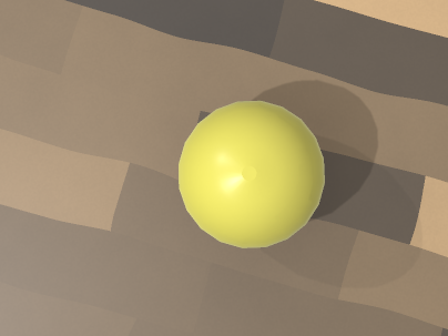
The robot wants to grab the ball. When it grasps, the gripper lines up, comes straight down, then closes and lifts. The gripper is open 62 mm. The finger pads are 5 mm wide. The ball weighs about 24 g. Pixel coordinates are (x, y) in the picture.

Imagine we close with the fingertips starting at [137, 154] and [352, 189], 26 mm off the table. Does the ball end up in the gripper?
Yes.
